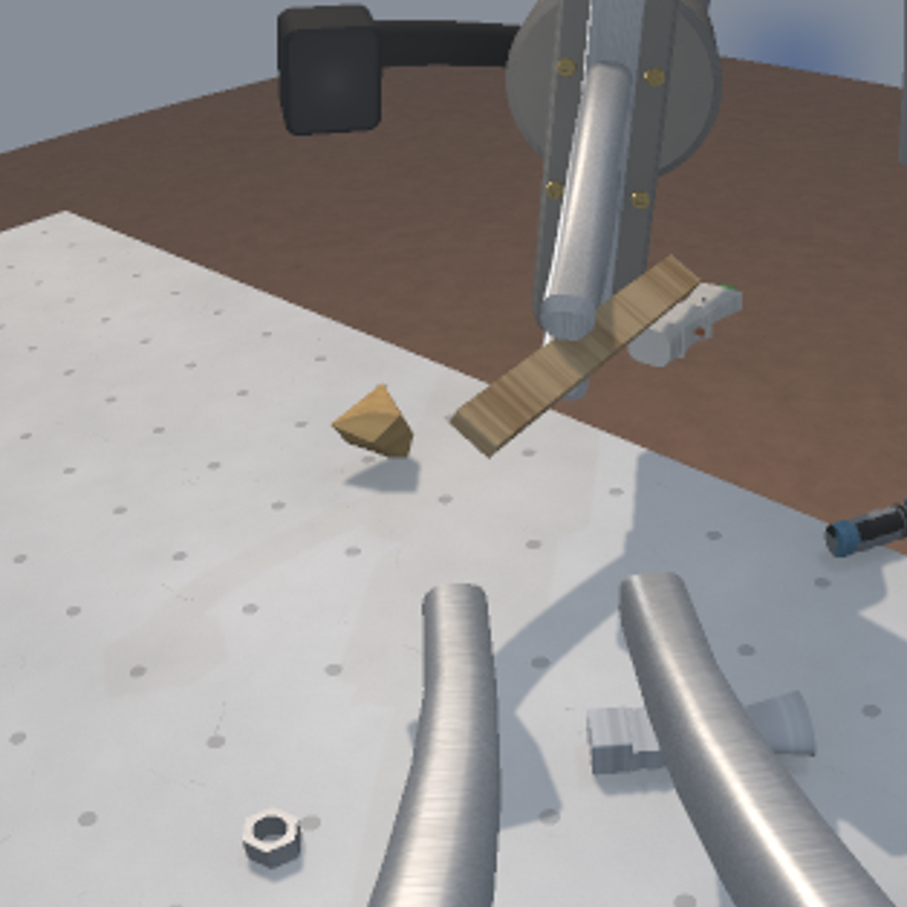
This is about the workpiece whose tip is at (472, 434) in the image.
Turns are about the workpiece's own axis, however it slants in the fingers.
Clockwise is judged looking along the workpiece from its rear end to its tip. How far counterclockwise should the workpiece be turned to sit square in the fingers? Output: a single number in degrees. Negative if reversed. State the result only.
-26

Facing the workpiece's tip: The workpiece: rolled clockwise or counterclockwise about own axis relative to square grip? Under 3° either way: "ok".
Clockwise
